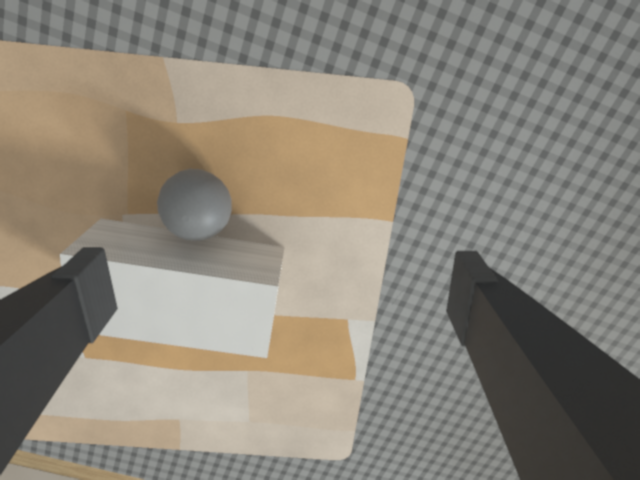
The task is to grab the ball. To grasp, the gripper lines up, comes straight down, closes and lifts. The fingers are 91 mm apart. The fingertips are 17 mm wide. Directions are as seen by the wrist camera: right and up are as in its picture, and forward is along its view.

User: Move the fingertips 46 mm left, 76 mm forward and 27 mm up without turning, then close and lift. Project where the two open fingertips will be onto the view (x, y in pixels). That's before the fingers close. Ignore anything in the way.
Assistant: [87, 202] and [294, 204]

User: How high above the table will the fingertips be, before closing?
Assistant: 17 mm

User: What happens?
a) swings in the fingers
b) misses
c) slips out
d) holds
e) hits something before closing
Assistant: d
